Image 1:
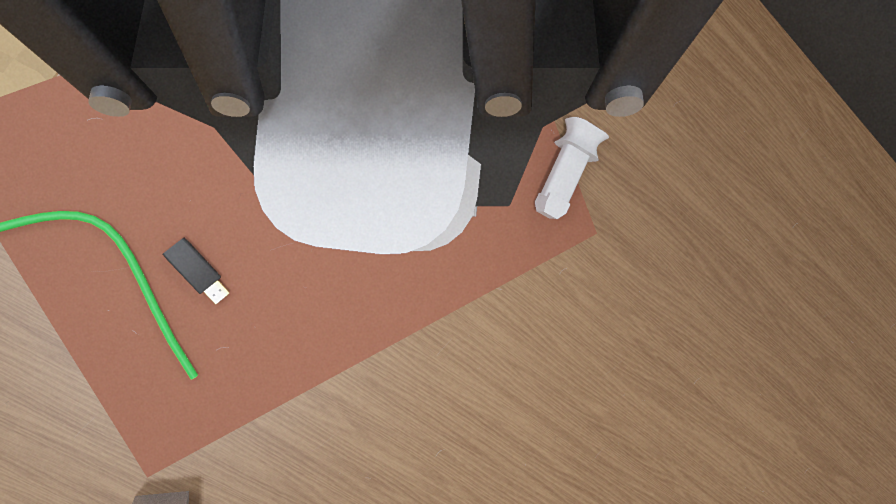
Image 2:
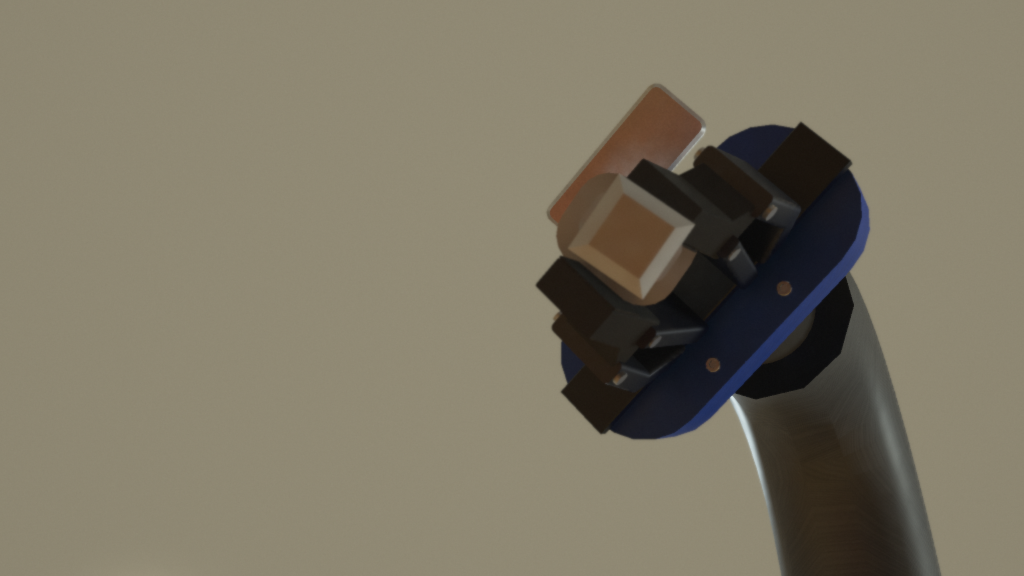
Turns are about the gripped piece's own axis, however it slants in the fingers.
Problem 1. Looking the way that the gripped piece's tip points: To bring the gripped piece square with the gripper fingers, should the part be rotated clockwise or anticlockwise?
Anticlockwise
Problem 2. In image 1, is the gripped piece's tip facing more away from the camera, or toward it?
Away
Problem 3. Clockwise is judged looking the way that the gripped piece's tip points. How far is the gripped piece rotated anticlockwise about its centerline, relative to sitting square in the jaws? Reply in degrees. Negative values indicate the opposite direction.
-6.3
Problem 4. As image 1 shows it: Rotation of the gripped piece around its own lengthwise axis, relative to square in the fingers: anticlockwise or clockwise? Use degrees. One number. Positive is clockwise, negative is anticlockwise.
6.3
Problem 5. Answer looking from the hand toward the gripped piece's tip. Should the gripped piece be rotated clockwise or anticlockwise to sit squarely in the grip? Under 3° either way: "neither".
Anticlockwise
